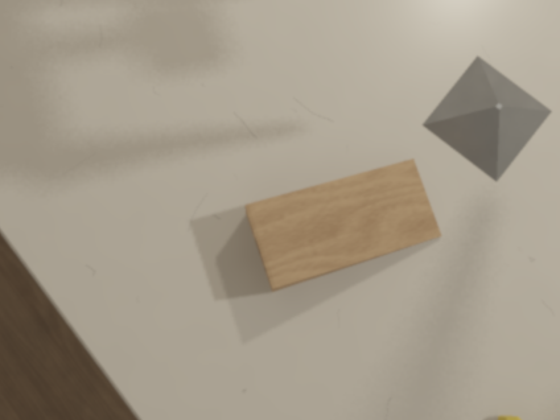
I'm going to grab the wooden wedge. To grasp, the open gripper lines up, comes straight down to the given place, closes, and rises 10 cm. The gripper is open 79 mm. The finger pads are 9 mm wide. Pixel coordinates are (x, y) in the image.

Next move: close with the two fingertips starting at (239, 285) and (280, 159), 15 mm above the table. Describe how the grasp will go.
It slips out as the fingers close.
